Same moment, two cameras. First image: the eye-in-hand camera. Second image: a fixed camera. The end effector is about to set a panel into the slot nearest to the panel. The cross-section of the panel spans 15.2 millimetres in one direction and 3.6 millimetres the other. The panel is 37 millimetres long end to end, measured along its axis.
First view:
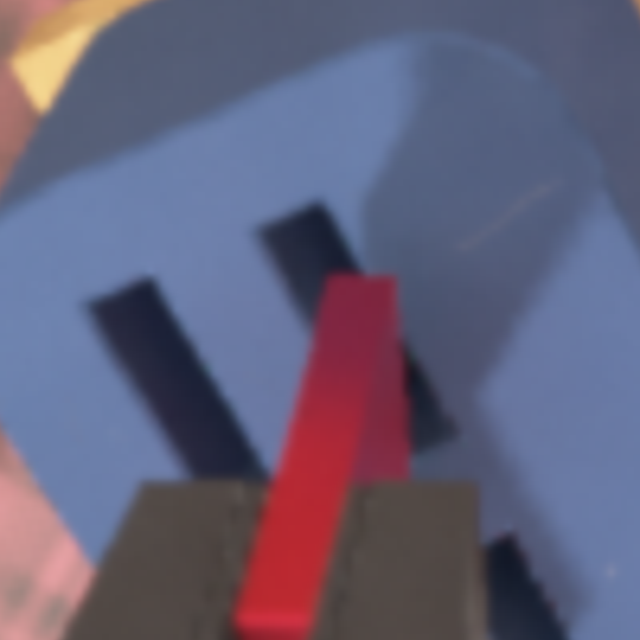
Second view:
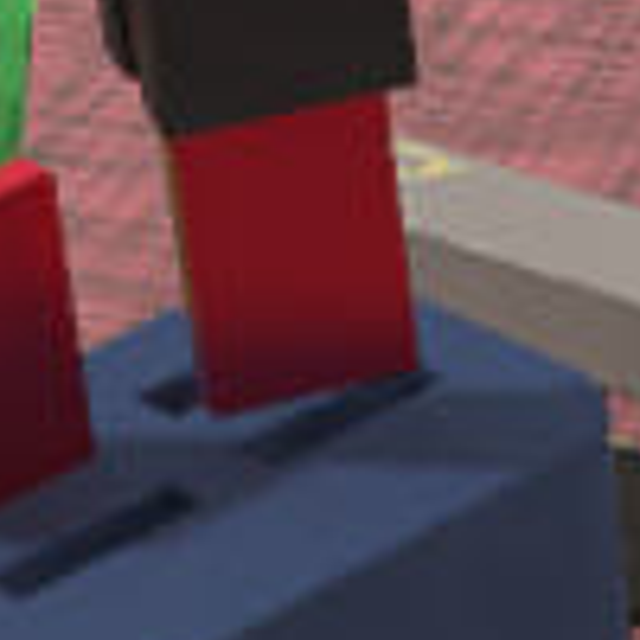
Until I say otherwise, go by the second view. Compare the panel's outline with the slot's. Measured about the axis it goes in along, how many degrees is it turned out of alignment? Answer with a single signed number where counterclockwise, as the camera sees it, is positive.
-24 degrees
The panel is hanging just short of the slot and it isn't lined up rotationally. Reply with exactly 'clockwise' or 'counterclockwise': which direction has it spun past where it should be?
clockwise
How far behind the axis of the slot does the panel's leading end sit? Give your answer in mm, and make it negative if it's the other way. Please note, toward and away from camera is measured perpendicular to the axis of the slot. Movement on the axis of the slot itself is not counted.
-1.6
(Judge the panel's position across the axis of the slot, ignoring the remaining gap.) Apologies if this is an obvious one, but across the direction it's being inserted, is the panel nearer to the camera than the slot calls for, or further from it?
nearer
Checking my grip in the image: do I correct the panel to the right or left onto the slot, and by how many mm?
Right, 2.0 mm
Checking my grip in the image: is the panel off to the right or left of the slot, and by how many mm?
Left, 2.0 mm
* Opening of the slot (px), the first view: (357, 338)
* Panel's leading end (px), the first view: (373, 400)
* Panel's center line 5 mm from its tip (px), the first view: (363, 442)
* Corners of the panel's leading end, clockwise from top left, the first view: (330, 274), (396, 274), (414, 520), (351, 521)
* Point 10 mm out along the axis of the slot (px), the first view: (335, 417)
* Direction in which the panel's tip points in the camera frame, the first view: [-0.01, -0.54, 0.84]
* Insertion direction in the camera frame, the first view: [0.00, -0.53, 0.85]
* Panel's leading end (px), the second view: (310, 384)
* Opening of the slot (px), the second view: (342, 409)
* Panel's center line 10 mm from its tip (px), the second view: (293, 259)
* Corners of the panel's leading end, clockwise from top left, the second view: (199, 399), (406, 347), (422, 370), (213, 422)
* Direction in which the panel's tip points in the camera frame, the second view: [0.08, 0.83, 0.55]
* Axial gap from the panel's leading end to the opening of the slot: 3.1 mm
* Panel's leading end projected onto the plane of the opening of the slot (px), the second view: (315, 423)
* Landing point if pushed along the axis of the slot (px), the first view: (379, 376)
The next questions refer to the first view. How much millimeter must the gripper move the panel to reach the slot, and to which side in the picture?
1.7 mm to the left
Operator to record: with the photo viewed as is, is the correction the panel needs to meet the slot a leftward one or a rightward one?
Leftward
